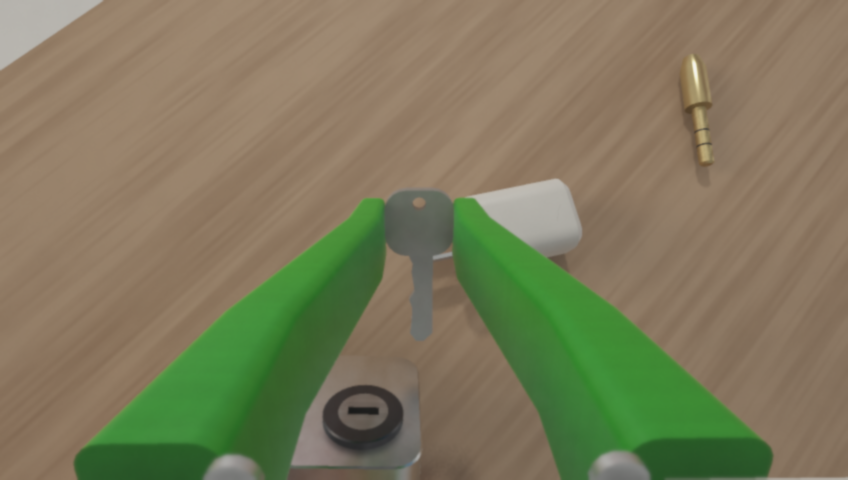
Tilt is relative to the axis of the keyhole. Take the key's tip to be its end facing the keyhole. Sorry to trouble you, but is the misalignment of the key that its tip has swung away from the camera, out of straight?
No
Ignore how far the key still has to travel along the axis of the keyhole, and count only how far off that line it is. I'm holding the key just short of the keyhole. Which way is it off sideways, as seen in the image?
Right.
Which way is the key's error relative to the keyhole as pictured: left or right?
Right
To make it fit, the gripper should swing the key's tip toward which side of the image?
Left
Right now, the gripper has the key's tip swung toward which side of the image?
Right
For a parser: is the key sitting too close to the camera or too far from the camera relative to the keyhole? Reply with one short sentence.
It is too far from the camera.
